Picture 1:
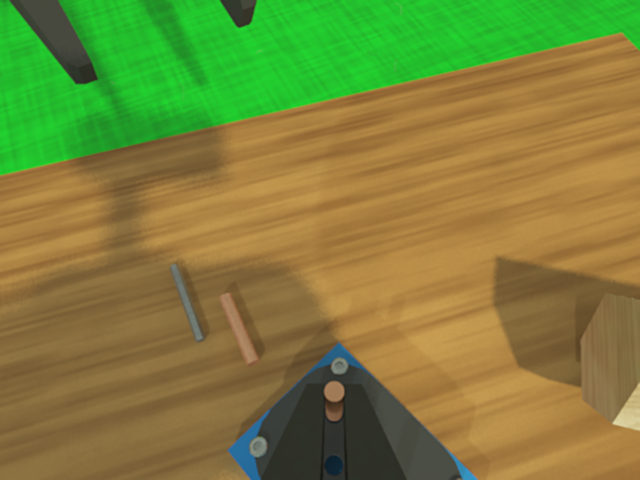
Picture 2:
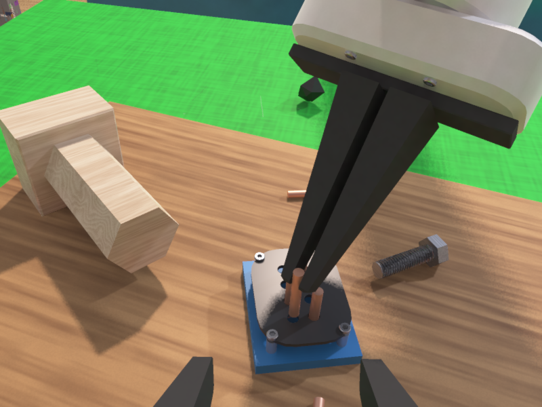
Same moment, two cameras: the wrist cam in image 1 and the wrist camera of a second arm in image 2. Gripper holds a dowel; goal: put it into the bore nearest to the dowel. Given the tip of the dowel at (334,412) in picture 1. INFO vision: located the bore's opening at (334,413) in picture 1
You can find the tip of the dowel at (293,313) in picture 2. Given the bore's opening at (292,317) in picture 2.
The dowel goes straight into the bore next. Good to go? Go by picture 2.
Yes. It's lined up and straight, so slide it straight in.
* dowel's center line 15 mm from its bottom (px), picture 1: (334,402)
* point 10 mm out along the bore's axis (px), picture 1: (334,407)
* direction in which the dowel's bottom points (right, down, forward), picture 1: [0.03, 0.50, 0.86]
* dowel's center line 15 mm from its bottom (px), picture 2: (296,292)
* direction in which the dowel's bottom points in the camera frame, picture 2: [-0.04, 0.75, 0.66]
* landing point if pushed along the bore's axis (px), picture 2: (293,317)
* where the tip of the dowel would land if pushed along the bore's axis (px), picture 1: (334,414)

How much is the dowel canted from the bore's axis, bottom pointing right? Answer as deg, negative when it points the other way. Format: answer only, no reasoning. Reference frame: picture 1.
0.2
